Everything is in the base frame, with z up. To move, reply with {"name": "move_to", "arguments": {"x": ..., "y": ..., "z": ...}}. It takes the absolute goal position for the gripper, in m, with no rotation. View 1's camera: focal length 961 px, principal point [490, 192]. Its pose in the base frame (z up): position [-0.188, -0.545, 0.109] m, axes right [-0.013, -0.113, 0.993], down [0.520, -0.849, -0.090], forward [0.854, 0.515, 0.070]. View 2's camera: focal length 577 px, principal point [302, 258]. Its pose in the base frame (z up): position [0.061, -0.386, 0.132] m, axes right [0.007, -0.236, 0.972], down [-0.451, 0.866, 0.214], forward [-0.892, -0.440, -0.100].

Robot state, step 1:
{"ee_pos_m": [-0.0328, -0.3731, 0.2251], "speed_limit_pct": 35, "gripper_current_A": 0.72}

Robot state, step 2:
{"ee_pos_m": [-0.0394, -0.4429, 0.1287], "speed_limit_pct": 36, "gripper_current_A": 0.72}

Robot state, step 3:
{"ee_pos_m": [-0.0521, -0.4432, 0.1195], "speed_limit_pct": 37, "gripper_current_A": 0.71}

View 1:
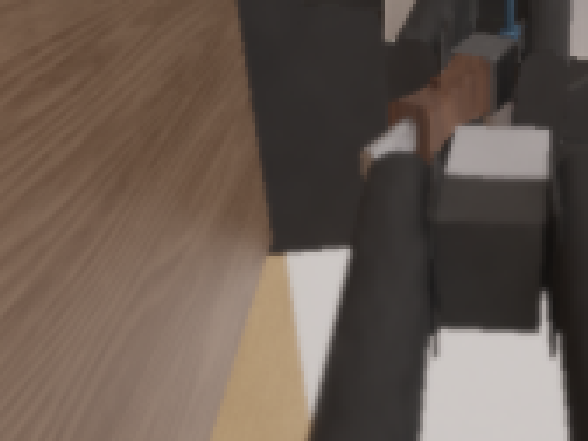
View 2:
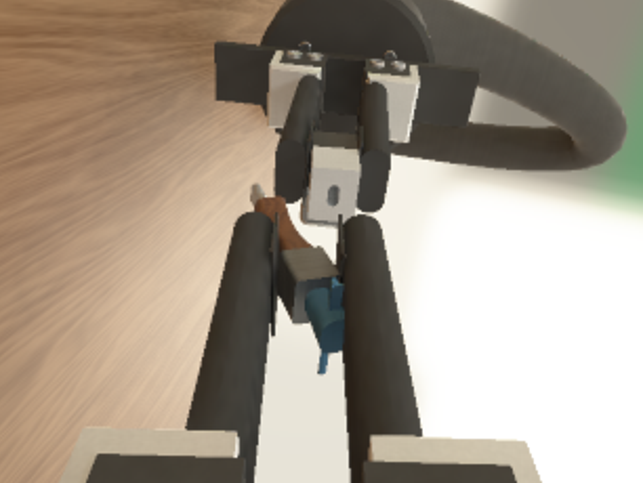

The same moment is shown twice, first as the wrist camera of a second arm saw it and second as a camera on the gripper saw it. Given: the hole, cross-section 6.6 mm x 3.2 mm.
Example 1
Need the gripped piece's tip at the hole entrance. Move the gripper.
{"name": "move_to", "arguments": {"x": -0.0594, "y": -0.4519, "z": 0.1389}}
